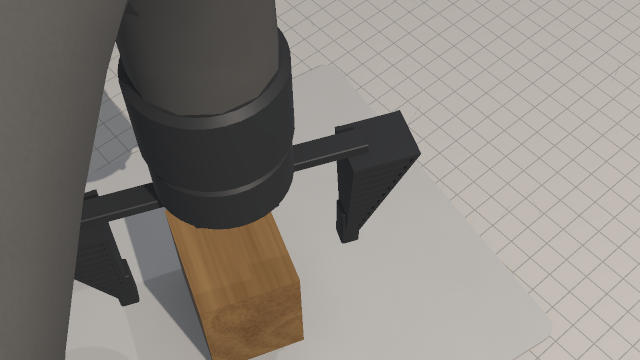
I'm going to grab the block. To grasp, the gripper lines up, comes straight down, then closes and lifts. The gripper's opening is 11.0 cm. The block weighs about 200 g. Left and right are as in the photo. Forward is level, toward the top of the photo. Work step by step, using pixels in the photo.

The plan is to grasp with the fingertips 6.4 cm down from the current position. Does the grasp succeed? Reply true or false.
Open fingertips: [158, 344] and [338, 291]
Their height above the table: 3.9 cm
Way in: clear.
The fingers overlap it by 3.9 cm from their tips.
Width at the pads: 5.8 cm
Once gripped, the pads press on it head-on.
Weight: about 200 g
Center of mass: [236, 277], 2.9 cm horizontally from the middle of where it's gripped
The pads can hold that.
Answer: true
